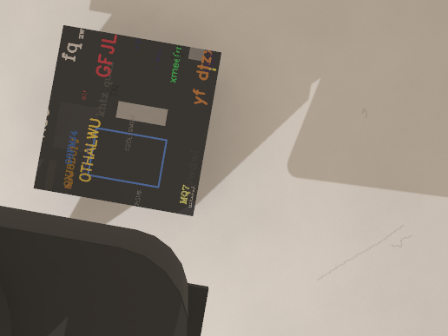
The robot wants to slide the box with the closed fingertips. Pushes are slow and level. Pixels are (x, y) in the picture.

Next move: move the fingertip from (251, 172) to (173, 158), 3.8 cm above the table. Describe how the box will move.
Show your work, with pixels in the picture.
In the picture, it goes mostly left.
The center of mass is at (133, 125).
The push's line passes below the center of mass.
Pushing left, below the center of mass, turns it clockwise.
Answer: It slides, and turns clockwise by about 10° (seen from above).
